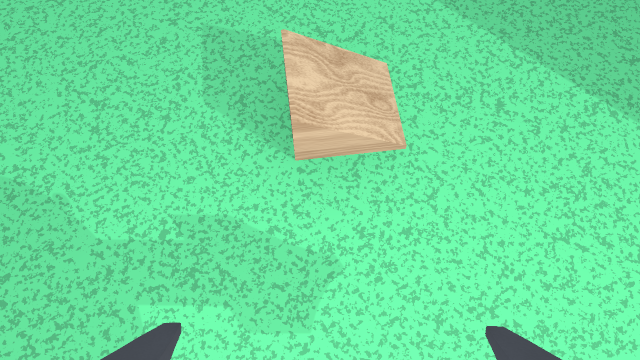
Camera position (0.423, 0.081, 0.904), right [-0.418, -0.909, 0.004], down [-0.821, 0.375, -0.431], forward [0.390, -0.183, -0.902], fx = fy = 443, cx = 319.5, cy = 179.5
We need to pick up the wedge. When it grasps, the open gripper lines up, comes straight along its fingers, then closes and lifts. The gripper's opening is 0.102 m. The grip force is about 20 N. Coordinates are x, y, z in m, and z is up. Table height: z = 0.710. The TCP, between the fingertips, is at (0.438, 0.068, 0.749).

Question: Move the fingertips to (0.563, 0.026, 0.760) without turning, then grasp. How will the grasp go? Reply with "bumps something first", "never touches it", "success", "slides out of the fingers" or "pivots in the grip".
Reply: never touches it

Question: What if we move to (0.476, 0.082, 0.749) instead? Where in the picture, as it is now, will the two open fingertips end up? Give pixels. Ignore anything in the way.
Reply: (113, 245) and (395, 248)

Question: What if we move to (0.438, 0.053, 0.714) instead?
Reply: (239, 322) and (487, 325)

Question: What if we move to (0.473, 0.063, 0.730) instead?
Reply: (182, 246) and (433, 249)

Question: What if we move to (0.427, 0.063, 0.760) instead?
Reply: (198, 350) and (534, 353)

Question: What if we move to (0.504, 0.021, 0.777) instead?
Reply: (231, 83) and (518, 86)

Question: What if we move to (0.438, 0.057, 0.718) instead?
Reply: (227, 325) and (482, 328)

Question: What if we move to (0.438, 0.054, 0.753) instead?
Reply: (217, 307) and (524, 310)

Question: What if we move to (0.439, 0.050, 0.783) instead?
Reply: (209, 278) and (583, 282)
